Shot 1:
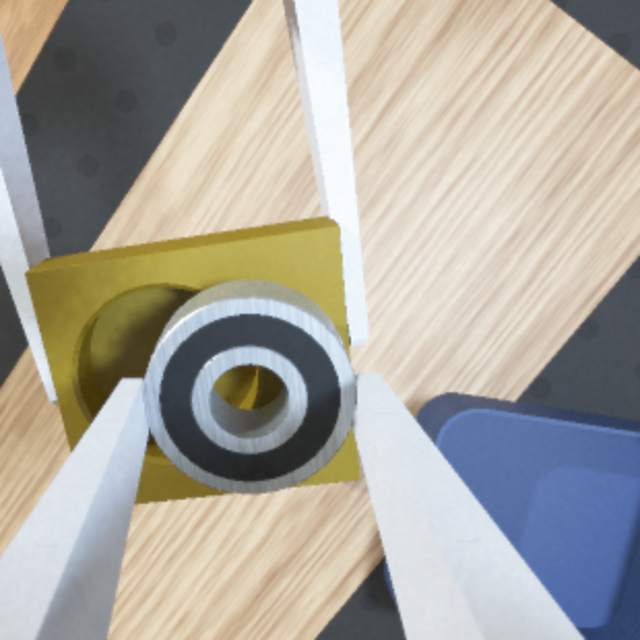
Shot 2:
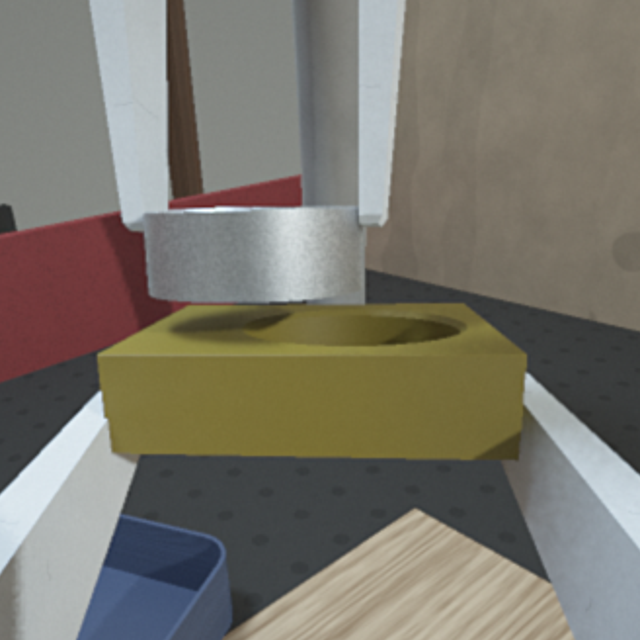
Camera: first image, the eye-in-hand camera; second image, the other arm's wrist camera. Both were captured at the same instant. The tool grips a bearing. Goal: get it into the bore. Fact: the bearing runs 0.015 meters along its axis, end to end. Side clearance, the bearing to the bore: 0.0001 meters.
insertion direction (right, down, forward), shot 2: [0.02, 0.96, 0.26]
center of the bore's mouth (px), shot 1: (167, 379)
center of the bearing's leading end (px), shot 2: (256, 289)
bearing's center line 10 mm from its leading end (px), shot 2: (254, 237)
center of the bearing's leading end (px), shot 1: (249, 375)
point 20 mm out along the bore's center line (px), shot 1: (156, 413)
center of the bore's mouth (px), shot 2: (352, 324)
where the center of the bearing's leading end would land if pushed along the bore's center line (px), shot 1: (249, 364)
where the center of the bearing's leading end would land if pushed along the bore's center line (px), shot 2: (257, 326)
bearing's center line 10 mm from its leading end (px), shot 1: (249, 392)
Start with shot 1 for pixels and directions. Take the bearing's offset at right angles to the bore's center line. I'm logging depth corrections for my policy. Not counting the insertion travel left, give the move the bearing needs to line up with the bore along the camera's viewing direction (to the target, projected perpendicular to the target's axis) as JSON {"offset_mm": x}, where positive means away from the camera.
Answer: {"offset_mm": 7}
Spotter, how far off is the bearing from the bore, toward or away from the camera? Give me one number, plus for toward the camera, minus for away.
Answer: +7 mm
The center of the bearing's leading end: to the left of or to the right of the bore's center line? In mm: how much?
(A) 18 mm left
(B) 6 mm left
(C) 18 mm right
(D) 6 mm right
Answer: C
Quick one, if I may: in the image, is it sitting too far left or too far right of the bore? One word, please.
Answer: right
